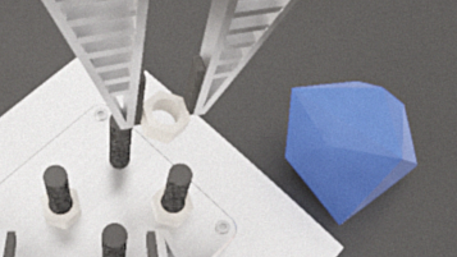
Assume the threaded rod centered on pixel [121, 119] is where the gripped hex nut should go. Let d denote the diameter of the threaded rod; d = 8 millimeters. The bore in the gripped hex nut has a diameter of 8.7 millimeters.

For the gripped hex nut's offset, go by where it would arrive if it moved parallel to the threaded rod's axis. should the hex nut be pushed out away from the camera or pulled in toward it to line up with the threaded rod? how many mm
pushed out away from the camera, 5.4 mm
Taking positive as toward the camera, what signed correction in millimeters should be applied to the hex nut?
-5.4 mm
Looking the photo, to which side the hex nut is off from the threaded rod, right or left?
Right
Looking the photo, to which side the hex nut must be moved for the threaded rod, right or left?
Left
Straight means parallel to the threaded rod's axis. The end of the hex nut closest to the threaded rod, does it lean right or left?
It leans left.
